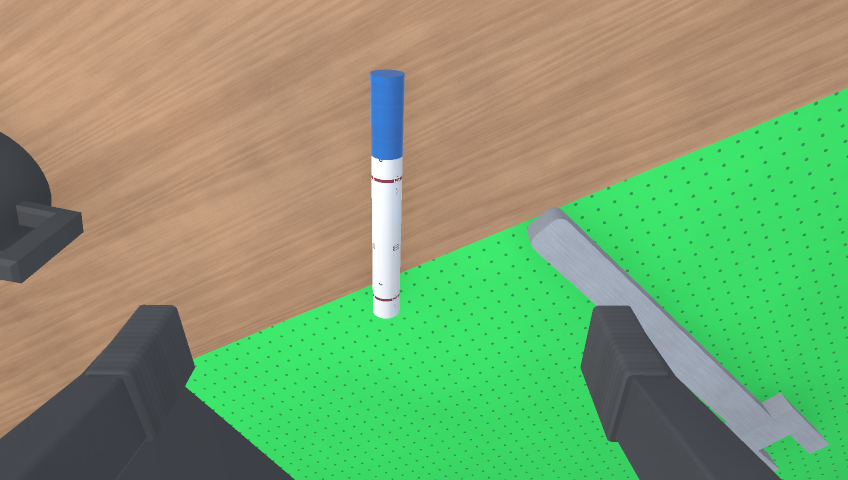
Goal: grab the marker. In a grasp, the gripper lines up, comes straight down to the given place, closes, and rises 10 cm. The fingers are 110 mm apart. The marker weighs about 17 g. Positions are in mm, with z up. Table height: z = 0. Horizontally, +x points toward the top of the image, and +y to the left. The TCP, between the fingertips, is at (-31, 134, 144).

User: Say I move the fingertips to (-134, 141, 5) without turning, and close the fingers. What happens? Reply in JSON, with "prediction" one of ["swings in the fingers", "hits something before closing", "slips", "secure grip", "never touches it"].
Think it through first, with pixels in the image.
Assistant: Open fingertips: (307, 315) and (484, 315)
Their height above the table: 5 mm
Way in: clear.
The fingers overlap it by 11 mm from their tips.
Width at the pads: 15 mm
Once gripped, the pads press on it head-on.
Weight: about 17 g
Center of mass: (386, 206), 69 mm horizontally from the middle of where it's gripped
The pads can hold that.
Answer: {"prediction": "secure grip"}

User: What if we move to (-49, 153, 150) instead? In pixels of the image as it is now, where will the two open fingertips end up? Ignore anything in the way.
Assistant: (128, 402) and (516, 402)

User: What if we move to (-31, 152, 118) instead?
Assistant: (165, 284) and (508, 284)

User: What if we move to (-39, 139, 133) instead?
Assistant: (193, 335) and (556, 336)

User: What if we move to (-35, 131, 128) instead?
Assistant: (222, 315) and (579, 315)

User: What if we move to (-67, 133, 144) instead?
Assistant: (220, 426) and (572, 426)

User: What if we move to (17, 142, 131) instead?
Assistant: (133, 155) and (572, 156)

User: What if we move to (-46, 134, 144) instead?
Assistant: (200, 379) and (576, 379)

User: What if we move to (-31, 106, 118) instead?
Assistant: (309, 283) and (651, 283)
